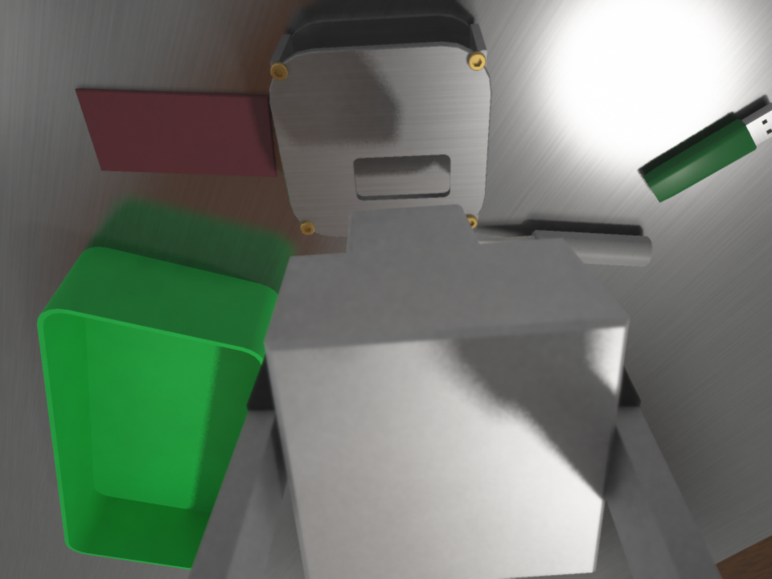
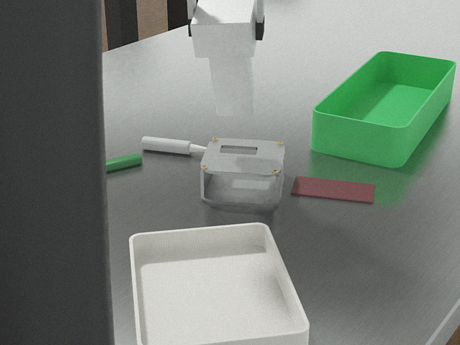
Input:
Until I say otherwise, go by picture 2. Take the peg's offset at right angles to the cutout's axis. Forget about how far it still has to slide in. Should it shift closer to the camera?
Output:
No
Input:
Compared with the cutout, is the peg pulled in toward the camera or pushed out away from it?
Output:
Pulled in
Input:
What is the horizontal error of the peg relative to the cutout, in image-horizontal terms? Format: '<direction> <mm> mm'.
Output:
left 2 mm
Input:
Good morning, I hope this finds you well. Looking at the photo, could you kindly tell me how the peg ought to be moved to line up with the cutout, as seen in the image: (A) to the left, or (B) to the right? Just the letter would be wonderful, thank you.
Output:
B
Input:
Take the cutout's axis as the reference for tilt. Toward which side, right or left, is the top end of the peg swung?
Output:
left
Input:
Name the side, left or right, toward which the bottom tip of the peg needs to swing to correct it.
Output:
left
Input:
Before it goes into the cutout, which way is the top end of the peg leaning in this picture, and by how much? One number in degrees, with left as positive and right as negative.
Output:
5.7°
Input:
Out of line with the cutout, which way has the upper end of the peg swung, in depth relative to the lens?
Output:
Toward the lens
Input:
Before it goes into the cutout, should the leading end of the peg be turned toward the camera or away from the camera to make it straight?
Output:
toward
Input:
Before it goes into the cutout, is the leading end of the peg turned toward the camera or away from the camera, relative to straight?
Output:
away
